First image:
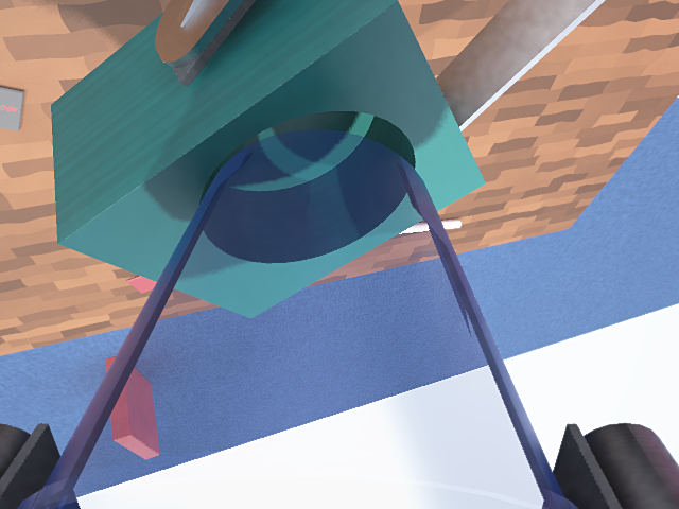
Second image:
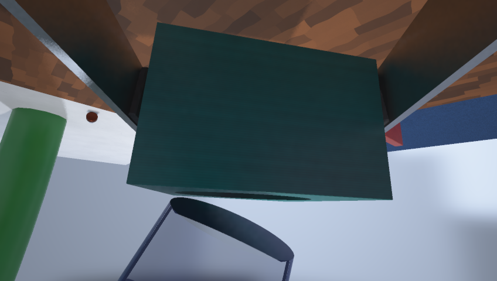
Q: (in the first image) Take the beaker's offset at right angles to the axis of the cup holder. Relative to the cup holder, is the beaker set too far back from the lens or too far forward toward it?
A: Too far forward toward the lens, 3.8 mm.

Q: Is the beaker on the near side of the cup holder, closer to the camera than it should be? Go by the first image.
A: Yes

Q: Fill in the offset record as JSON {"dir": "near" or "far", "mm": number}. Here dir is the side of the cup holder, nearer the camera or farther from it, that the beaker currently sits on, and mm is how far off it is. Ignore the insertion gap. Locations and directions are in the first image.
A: {"dir": "near", "mm": 3.8}

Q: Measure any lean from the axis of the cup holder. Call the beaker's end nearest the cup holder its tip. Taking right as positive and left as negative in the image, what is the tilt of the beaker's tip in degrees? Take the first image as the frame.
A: 16°

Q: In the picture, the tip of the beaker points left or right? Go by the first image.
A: right

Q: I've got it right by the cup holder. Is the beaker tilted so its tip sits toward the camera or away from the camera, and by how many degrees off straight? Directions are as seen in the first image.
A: Tip away from the camera, 15°
